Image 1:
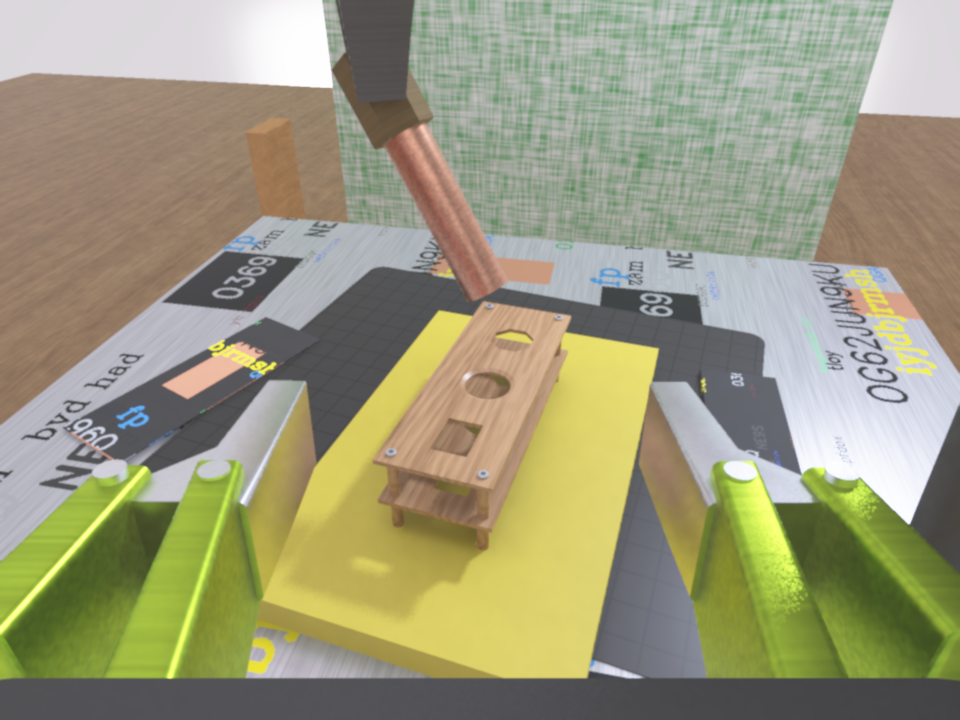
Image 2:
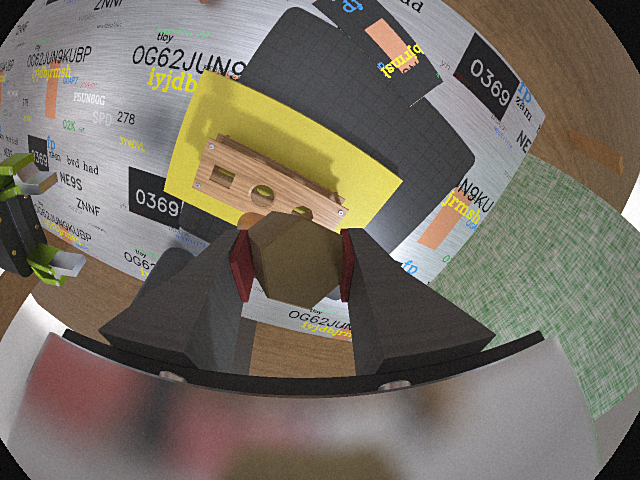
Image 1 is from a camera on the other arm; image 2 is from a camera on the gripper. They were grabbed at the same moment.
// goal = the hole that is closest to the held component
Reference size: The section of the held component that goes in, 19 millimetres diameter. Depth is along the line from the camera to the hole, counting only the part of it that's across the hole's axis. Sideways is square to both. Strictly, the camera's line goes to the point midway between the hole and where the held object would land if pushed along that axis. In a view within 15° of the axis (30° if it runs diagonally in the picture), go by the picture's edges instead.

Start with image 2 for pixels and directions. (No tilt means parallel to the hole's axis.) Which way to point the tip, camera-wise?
Toward the camera.

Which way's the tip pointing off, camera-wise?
Away from the camera.

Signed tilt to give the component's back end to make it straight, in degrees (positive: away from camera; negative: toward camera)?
+32°

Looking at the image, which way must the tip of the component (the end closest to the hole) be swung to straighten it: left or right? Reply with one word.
right

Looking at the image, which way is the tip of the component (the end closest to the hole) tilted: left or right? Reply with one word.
left
